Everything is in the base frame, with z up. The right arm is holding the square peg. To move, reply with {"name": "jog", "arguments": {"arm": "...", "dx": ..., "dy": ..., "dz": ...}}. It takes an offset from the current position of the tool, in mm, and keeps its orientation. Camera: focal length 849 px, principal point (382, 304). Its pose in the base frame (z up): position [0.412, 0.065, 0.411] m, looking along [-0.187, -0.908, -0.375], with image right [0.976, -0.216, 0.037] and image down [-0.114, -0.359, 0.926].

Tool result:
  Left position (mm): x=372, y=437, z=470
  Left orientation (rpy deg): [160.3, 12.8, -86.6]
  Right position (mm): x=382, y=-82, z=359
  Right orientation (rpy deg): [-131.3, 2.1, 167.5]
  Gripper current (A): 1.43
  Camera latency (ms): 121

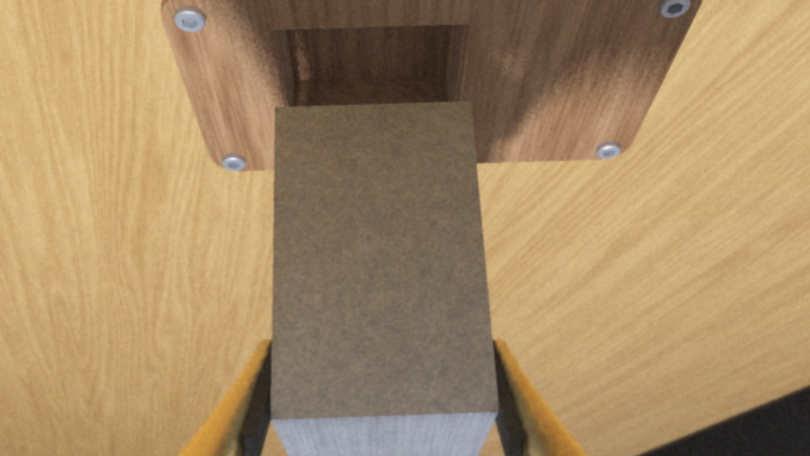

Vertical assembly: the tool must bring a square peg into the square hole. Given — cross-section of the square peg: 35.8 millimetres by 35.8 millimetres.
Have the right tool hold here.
{"name": "jog", "arguments": {"arm": "right", "dx": 0, "dy": 0, "dz": 0}}
